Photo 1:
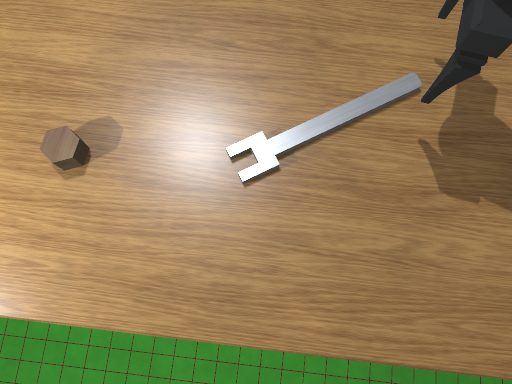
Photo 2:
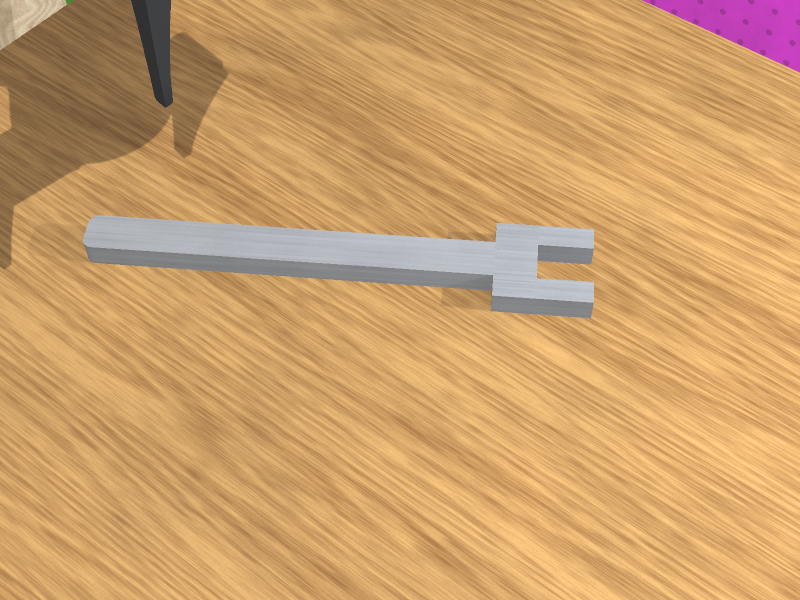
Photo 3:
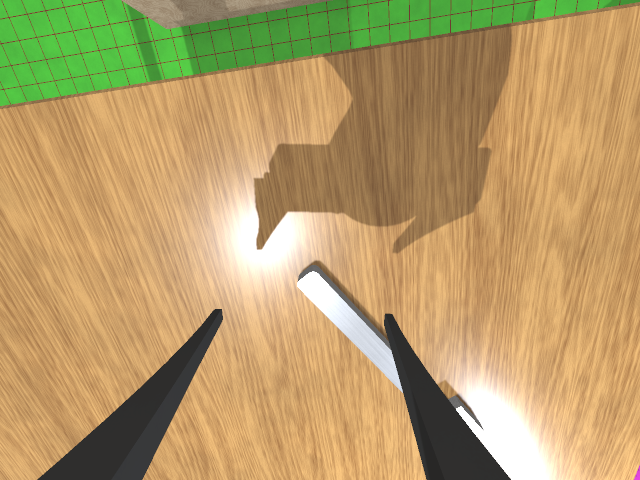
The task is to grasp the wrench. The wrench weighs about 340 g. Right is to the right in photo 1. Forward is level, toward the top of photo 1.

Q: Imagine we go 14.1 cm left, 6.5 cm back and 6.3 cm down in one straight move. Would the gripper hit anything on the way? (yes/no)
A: yes
